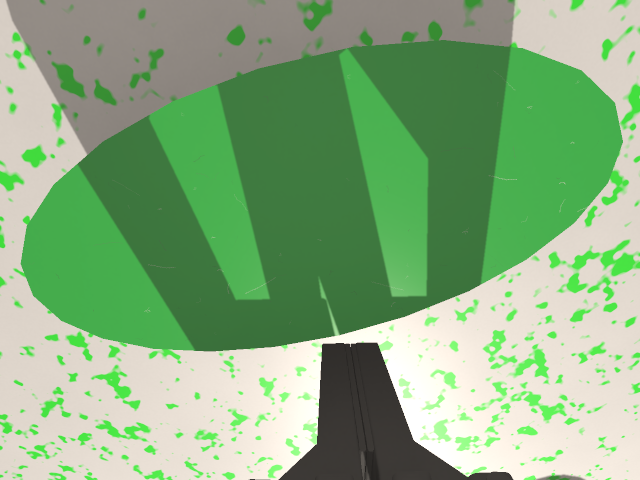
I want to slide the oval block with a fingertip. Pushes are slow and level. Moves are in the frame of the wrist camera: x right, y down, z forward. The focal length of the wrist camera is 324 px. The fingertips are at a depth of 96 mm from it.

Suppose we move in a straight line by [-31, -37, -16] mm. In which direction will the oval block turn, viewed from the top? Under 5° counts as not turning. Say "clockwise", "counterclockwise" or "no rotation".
clockwise
